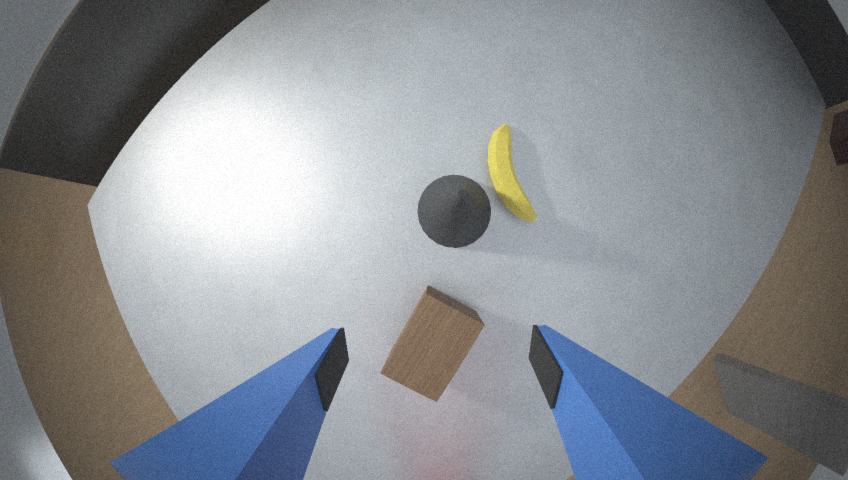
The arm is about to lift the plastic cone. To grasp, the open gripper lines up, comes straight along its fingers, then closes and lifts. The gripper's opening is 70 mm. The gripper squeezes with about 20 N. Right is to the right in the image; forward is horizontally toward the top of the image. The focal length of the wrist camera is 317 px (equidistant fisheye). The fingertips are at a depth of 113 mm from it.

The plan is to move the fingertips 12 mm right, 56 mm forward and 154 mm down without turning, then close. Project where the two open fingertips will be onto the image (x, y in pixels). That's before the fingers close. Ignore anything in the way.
(411, 226) and (493, 224)

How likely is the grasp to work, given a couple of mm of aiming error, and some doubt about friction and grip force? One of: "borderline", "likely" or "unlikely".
unlikely

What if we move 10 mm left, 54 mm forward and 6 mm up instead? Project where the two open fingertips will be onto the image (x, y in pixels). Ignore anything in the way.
(314, 202) and (510, 196)

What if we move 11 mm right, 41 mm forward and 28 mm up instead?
(354, 232) and (595, 228)

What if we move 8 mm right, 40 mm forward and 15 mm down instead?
(374, 240) and (541, 237)

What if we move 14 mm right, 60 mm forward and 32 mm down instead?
(394, 199) and (540, 198)

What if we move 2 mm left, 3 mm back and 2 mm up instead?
(340, 351) and (525, 350)

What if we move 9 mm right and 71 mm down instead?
(393, 310) and (510, 307)

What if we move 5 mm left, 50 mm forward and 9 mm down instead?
(339, 216) and (513, 212)

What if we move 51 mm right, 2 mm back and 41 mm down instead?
(470, 326) and (596, 318)
